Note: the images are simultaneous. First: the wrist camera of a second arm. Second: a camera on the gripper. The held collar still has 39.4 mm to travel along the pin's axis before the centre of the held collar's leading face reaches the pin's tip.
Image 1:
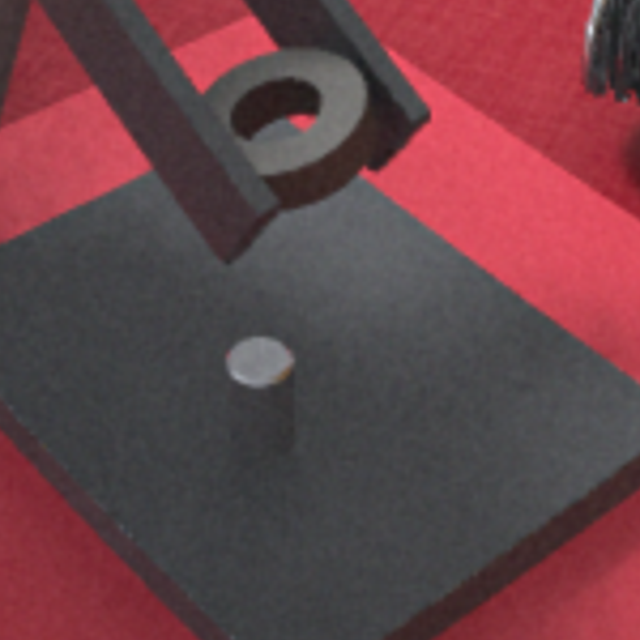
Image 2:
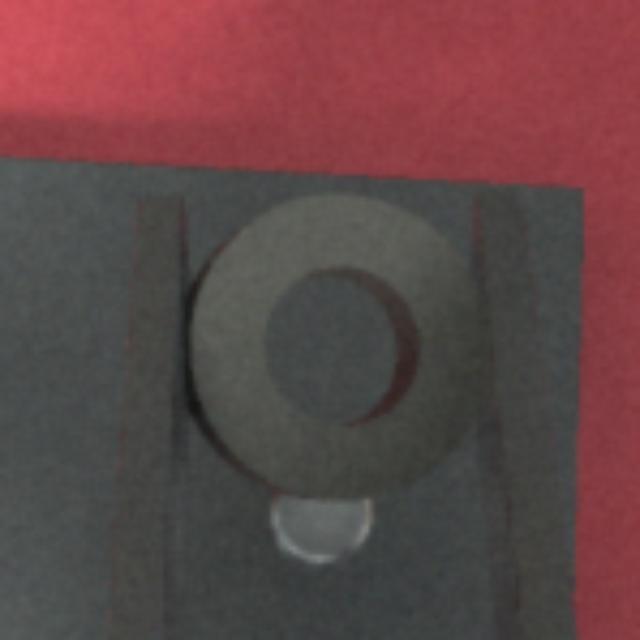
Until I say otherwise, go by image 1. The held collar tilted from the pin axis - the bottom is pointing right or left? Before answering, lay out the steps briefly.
Bottom at [289, 148]
10 mm back along its center line: [266, 84]
If it were straight, that would be at [288, 78]
The difference has a component of 22.1 px left
At about 9.01 px/mm, that's 22.1 / 9.01 = 2.5 mm
Its back end leans asin(2.5 / 10) = 14° that way, so its bottom points right
Answer: Right

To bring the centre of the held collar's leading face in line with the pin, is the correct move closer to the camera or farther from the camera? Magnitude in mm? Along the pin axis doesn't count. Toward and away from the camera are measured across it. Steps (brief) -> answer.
Bottom at [289, 148], pin at [259, 358]
Gap along the axis ≈ 39.4 mm
Pushed straight on, it lands at [296, 387]
Its miss has a component of 29.5 px closer to the camera
Scale that way ≈ 5.56 px/mm
Offset = 29.5 / 5.56 = 5.3 mm
Answer: Farther, 5.3 mm

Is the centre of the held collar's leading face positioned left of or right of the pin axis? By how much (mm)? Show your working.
Bottom at [289, 148], pin at [259, 358]
Gap along the axis ≈ 39.4 mm
Pushed straight on, it lands at [296, 387]
Its miss has a component of 35.9 px right
Scale that way ≈ 7.79 px/mm
Offset = 35.9 / 7.79 = 4.6 mm
Answer: Right, 4.6 mm
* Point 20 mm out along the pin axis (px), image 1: [253, 244]
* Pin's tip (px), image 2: [321, 511]
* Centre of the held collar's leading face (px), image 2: [322, 351]
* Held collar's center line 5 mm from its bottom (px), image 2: [339, 347]
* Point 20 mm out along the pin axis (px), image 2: [322, 484]
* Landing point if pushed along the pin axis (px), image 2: [320, 432]

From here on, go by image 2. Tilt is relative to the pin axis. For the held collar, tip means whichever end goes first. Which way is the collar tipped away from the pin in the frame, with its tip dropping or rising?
rising
